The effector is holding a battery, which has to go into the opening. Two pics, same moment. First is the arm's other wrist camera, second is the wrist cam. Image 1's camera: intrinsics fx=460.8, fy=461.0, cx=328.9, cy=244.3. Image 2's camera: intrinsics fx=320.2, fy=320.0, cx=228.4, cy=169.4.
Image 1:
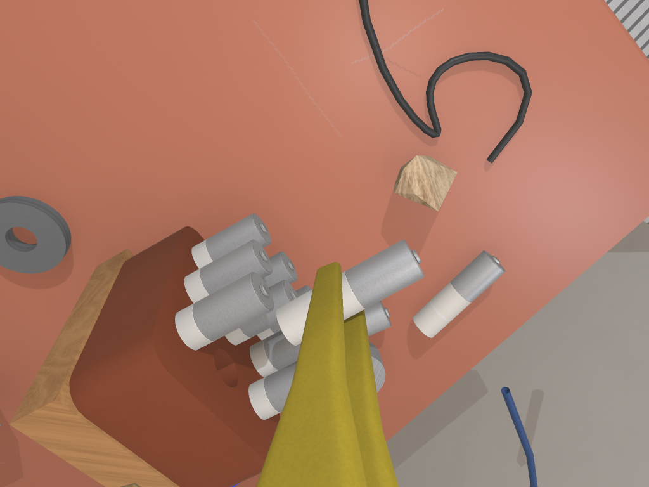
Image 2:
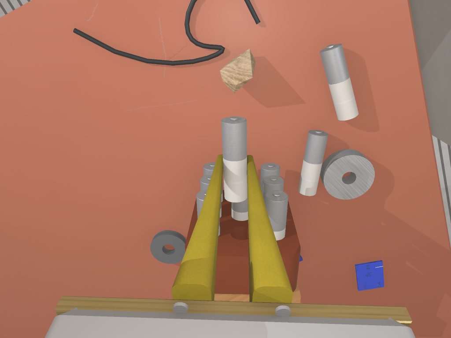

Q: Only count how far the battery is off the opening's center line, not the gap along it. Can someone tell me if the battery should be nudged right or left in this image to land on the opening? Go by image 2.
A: It should be nudged right.
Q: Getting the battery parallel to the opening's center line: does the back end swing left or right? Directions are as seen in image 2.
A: Right
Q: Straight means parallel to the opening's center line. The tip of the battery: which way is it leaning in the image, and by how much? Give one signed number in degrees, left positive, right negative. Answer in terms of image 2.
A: -1.5°
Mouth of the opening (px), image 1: (226, 367)
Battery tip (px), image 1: (286, 327)
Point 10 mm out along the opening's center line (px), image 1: (250, 355)
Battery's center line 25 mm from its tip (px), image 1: (349, 293)
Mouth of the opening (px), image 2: (241, 233)
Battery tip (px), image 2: (235, 197)
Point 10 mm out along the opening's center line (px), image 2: (241, 220)
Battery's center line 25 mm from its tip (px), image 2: (234, 160)
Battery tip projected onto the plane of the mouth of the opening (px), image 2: (235, 232)
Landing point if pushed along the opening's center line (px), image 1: (220, 361)
